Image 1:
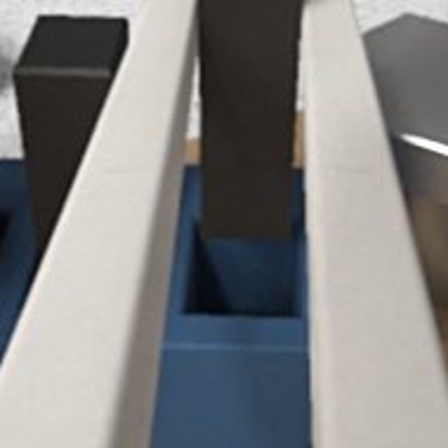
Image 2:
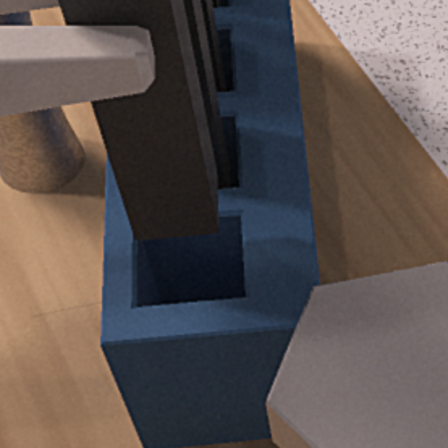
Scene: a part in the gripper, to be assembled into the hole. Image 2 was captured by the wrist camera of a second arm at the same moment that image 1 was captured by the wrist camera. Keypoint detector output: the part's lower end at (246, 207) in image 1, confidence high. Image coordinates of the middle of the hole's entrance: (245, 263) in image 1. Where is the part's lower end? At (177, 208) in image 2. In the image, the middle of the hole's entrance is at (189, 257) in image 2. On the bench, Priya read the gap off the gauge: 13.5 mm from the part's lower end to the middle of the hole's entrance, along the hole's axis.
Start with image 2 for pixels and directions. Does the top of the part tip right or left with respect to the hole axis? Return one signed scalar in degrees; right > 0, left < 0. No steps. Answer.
0

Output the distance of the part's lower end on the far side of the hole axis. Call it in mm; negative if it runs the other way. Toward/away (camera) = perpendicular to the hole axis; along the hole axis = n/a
0.1

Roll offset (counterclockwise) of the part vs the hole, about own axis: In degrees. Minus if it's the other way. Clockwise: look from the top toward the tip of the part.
0
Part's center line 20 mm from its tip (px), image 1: (248, 115)
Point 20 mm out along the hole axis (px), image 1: (248, 178)
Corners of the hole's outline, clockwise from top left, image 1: (194, 216), (300, 220), (302, 315), (183, 311)
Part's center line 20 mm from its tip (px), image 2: (155, 122)
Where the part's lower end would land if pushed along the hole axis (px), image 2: (189, 256)
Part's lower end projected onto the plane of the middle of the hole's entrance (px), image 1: (245, 263)
